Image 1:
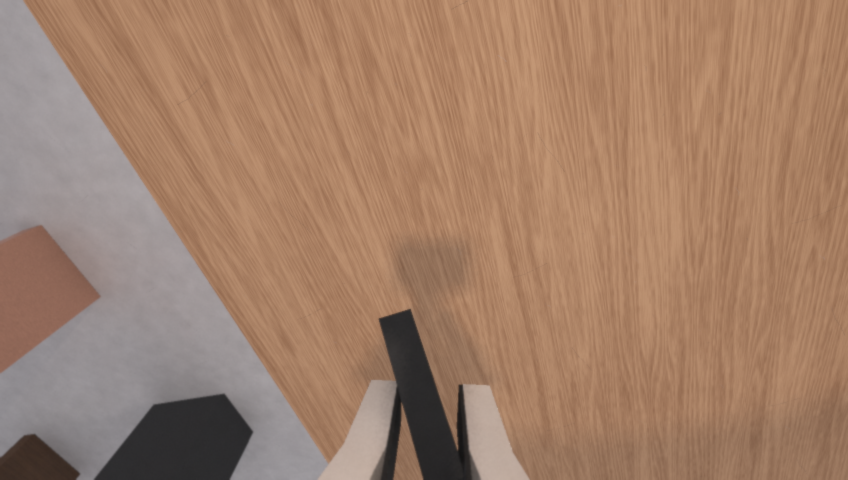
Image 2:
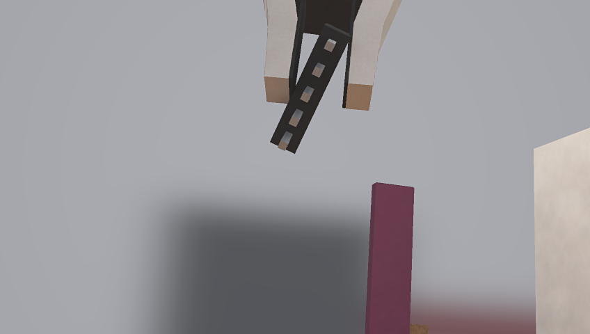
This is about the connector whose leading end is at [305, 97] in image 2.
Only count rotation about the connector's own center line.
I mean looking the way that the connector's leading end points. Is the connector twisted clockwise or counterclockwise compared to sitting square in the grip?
counterclockwise
